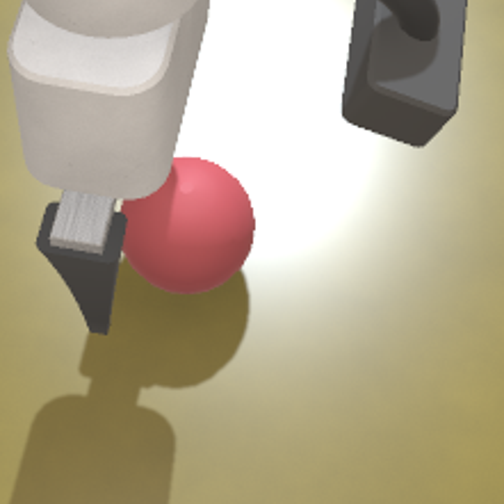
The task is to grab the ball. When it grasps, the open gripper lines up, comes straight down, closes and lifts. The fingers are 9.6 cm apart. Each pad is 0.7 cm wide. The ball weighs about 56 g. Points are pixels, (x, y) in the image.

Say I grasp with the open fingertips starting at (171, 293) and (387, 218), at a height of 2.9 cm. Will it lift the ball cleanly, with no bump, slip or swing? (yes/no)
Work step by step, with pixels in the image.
Way in: clear.
The fingers overlap it by 1.3 cm from their tips.
They only catch its edge, so the first finger pushes it aside.
Answer: no
